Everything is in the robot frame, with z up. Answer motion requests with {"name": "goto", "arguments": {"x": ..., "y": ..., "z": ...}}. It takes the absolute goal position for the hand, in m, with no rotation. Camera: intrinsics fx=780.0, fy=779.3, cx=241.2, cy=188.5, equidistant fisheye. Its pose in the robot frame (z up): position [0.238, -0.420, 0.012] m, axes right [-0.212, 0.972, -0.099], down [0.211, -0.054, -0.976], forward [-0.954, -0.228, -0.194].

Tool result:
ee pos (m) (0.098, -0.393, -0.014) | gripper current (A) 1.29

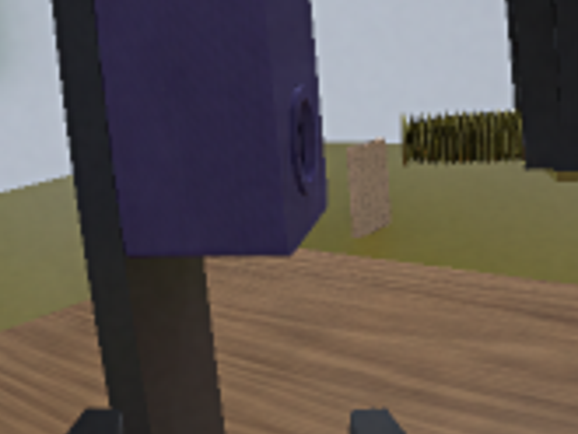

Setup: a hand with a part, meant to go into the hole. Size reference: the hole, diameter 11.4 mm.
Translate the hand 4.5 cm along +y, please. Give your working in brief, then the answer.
Now at (0.098, -0.393, -0.014)
Move by (0.000, 0.045, 0.000)
x: 0.098 + 0.000 = 0.098
y: -0.393 + 0.045 = -0.348
z: -0.014 + 0.000 = -0.014
Answer: {"name": "goto", "arguments": {"x": 0.098, "y": -0.348, "z": -0.014}}
